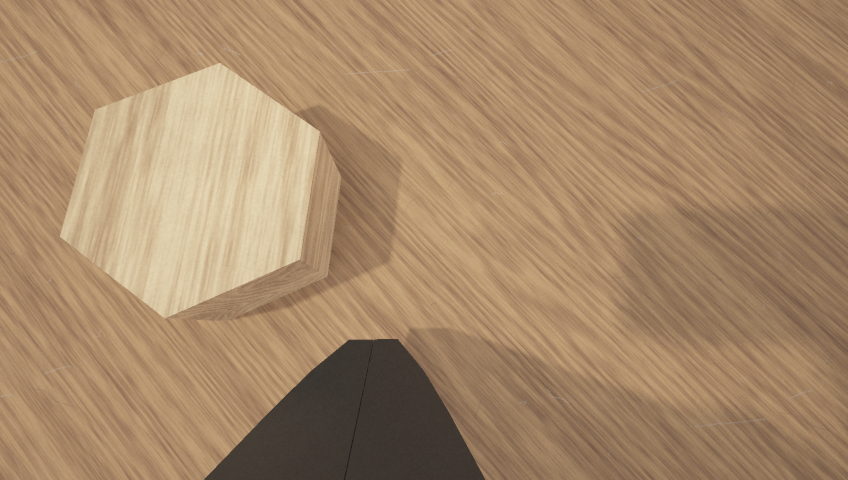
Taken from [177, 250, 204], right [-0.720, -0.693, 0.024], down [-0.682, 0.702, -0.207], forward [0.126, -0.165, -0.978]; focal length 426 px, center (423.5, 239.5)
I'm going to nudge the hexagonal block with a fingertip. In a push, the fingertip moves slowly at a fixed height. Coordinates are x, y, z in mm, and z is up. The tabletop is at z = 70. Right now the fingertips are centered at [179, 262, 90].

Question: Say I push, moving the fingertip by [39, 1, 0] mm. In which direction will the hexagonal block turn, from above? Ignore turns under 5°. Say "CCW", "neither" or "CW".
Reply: neither
